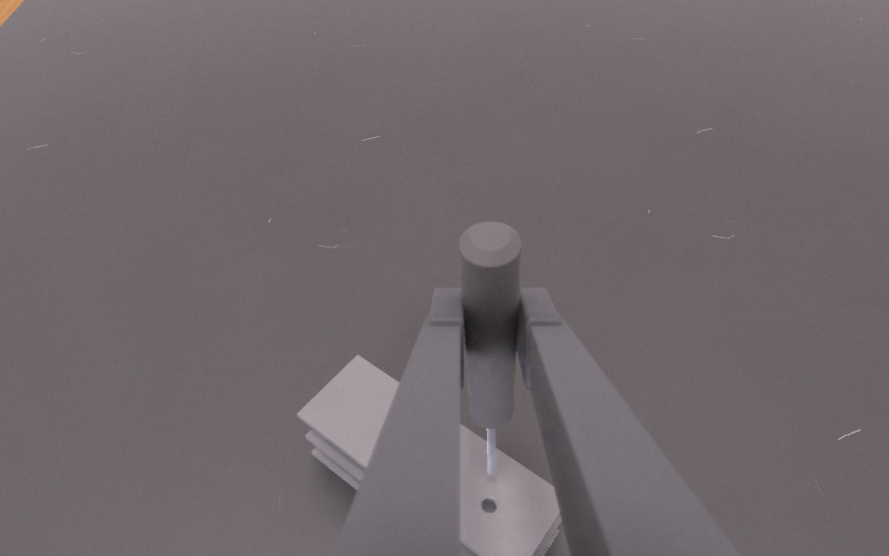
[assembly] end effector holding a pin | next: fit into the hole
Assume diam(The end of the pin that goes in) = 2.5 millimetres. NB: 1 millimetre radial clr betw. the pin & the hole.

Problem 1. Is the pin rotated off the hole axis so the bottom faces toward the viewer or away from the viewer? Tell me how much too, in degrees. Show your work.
If it were straight, the pin would be seen about 25° from end-on
It's seen about 23° from end-on
Its rear end leans 25 - 23 = 2° toward the viewer, so its bottom points away from the viewer
Answer: 2° away
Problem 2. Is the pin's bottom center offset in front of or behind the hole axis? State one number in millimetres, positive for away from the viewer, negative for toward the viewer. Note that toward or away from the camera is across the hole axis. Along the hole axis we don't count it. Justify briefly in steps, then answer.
Bottom at (491, 476), hole at (489, 504)
Gap along the axis ≈ 6.3 mm
Pushed straight in, it lands at (491, 485)
Its miss has a component of 19.6 px away from the viewer
Scale that way ≈ 3.19 px/mm
Offset = 19.6 / 3.19 = 6.1 mm
Answer: 6.1
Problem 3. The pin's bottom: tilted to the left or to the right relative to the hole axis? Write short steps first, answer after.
Bottom at (491, 476)
50 mm back along its center line: (491, 390)
If it were straight, that would be at (499, 386)
The difference has a component of 7.7 px to the left
At about 4.17 px/mm, that's 7.7 / 4.17 = 1.8 mm
Its rear end leans asin(1.8 / 50) = 2° that way, so its bottom points to the right
Answer: Right
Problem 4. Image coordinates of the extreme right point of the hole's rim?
(496, 505)
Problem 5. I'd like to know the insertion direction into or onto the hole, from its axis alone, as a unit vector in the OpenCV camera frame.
[0.02, 0.66, 0.75]
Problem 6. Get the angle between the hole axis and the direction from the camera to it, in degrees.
22
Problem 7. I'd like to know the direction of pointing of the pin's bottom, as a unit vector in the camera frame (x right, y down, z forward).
[0.06, 0.64, 0.76]
